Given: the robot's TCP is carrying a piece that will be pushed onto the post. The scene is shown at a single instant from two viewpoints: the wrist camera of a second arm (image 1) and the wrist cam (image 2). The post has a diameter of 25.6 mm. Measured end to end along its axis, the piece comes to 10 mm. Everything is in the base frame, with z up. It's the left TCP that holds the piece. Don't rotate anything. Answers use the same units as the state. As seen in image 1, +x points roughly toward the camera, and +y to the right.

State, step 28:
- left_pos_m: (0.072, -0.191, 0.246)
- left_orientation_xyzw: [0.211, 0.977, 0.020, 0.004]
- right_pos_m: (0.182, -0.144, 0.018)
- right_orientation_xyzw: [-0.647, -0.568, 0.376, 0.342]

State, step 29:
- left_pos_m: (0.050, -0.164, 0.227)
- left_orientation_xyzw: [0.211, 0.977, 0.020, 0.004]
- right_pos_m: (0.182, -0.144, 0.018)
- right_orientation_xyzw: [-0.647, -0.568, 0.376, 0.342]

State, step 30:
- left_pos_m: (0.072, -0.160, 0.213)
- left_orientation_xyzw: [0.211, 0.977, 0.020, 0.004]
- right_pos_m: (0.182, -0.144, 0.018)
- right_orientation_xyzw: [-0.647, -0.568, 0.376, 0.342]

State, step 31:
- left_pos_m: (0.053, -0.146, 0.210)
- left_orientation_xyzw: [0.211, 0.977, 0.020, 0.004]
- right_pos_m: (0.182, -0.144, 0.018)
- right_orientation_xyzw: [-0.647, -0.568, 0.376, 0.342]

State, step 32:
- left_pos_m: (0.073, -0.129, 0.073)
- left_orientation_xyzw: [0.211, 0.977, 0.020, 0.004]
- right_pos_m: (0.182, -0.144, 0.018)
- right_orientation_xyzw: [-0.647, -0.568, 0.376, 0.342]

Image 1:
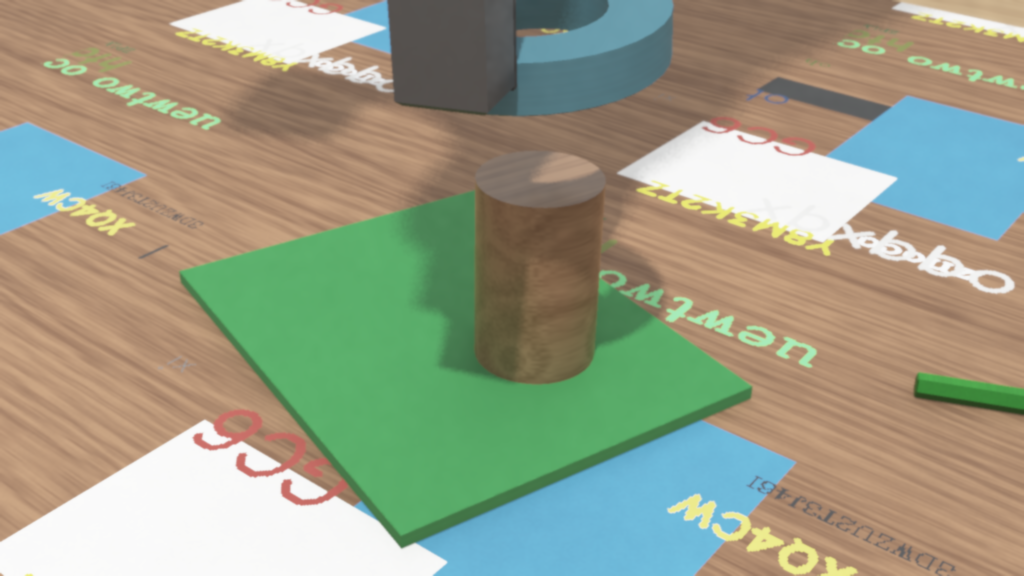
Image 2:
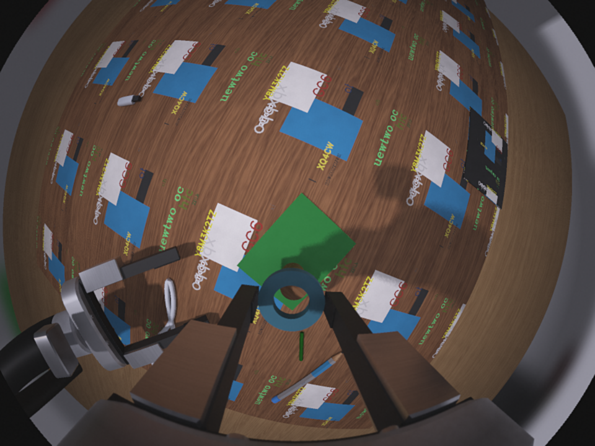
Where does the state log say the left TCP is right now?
(0.073, -0.129, 0.073)

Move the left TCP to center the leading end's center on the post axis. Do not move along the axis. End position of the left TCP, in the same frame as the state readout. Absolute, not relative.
(0.071, -0.127, 0.073)

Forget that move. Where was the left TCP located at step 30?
(0.072, -0.160, 0.213)
